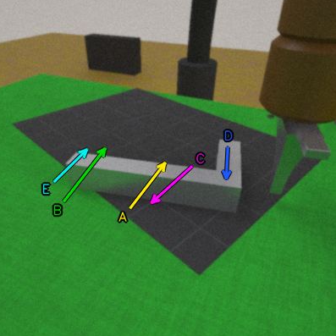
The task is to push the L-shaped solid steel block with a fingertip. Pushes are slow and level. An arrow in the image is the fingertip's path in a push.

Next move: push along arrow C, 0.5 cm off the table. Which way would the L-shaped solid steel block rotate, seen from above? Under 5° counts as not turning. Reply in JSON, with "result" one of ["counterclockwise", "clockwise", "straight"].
{"result": "straight"}
